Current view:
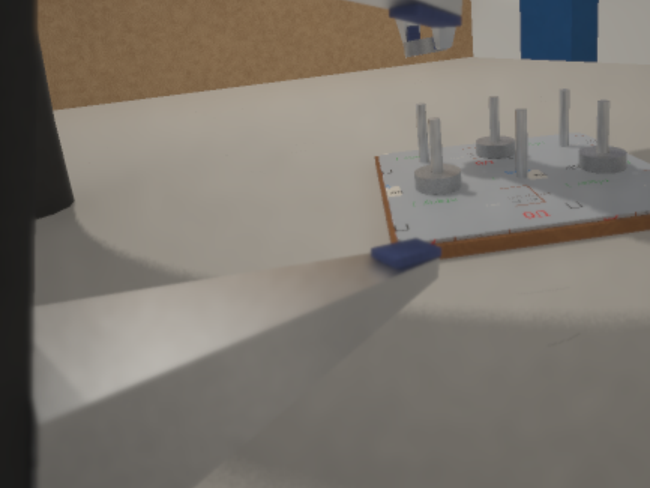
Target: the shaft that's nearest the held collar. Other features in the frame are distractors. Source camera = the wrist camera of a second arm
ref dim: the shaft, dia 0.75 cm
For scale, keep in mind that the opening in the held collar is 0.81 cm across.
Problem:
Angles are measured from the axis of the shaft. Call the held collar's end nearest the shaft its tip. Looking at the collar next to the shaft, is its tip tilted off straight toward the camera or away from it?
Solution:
Its tip is tilted off toward the camera.
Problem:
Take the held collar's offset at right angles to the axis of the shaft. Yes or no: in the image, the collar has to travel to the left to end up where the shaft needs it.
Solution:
Yes
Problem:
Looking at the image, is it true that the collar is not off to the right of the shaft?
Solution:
No
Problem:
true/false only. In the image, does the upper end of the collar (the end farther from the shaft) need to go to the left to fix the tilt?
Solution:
false
